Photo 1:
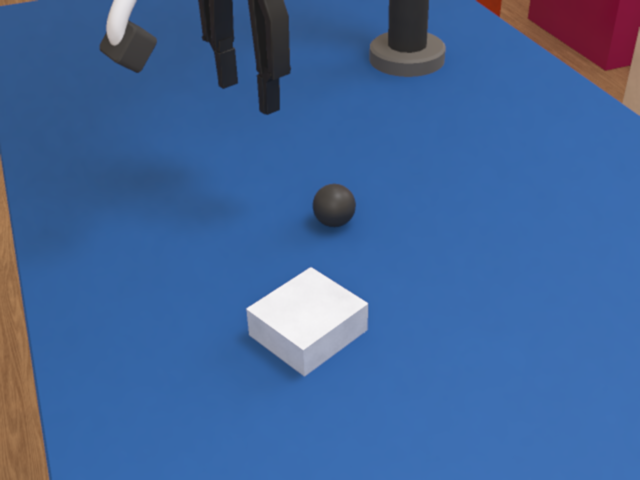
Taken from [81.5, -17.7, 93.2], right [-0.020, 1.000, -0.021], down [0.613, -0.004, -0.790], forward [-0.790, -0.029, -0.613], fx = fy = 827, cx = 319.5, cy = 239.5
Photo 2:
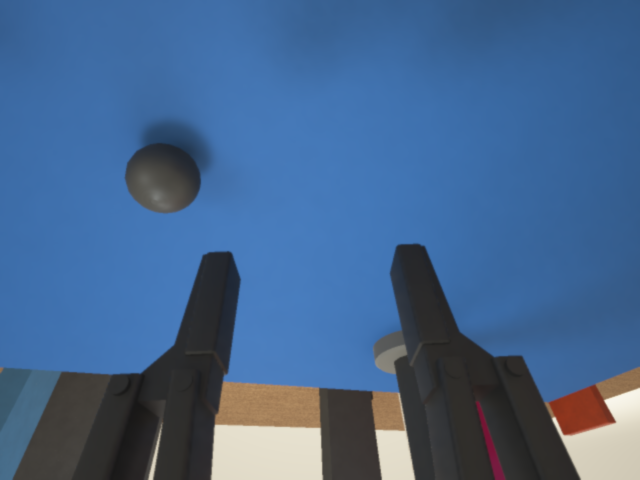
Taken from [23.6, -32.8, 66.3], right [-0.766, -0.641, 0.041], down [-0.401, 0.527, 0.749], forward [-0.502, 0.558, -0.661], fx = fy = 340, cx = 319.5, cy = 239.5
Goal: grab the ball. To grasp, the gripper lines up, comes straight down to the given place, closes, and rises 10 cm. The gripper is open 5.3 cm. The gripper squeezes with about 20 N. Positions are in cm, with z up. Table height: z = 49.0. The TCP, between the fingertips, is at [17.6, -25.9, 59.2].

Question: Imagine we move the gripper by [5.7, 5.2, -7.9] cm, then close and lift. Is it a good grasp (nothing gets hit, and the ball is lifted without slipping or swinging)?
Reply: No

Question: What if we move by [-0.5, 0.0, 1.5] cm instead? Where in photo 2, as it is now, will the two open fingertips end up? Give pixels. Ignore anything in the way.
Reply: [243, 308] and [410, 301]

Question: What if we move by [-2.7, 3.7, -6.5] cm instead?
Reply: [260, 222] and [353, 219]

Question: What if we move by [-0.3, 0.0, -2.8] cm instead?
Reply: [252, 211] and [384, 206]
